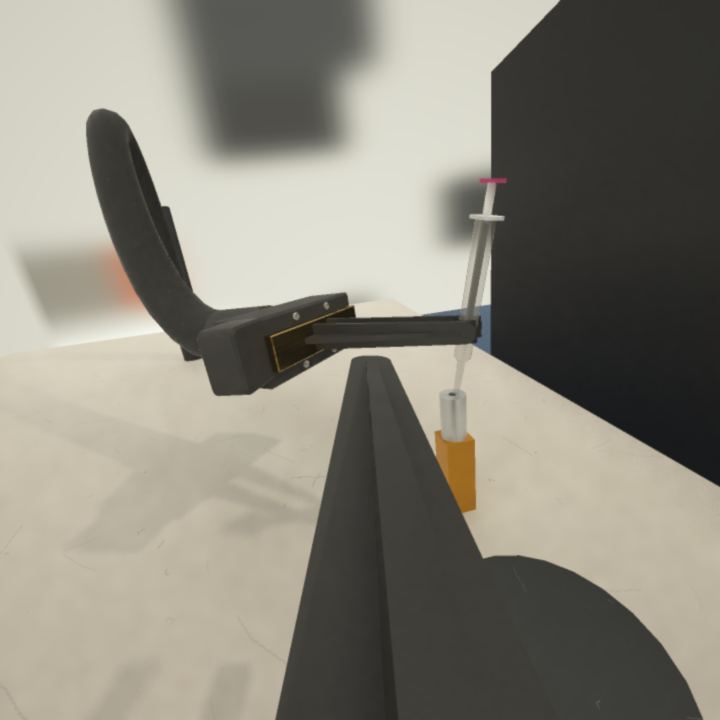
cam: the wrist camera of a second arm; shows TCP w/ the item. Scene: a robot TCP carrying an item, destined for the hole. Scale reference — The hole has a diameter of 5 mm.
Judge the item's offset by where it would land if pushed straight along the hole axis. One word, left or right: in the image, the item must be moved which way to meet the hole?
left
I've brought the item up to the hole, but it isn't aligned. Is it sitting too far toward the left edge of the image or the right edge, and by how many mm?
The right edge, 2 mm
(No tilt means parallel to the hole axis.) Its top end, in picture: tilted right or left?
right
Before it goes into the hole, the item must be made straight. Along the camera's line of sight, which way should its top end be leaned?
Away from the camera
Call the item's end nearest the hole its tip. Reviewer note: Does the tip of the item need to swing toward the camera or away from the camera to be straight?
The tip needs to swing 6° toward the camera.
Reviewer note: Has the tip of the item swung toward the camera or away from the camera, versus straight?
The tip has swung 6° away from the camera.
